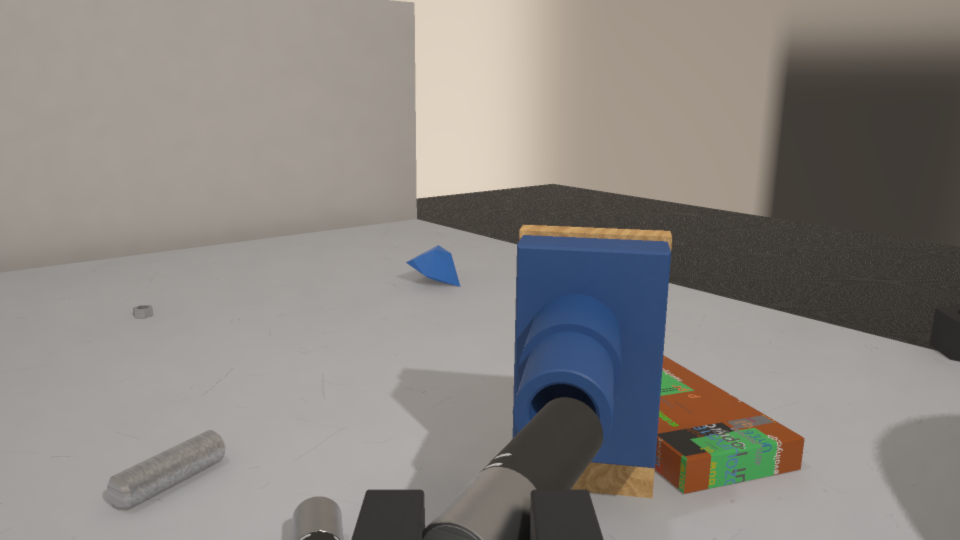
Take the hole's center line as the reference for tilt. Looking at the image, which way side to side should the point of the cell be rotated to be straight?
Left
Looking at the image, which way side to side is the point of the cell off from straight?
Right
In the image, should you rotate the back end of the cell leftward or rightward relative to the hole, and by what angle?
Rightward, 17°
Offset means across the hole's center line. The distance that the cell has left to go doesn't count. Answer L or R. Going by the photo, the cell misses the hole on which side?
R
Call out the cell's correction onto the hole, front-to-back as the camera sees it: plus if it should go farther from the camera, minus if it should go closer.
+3.0 mm
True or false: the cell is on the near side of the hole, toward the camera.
True
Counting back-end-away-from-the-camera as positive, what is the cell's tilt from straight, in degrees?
3 degrees
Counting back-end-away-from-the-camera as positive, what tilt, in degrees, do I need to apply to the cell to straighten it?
-3 degrees
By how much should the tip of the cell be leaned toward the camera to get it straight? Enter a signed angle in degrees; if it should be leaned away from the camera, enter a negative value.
-3°
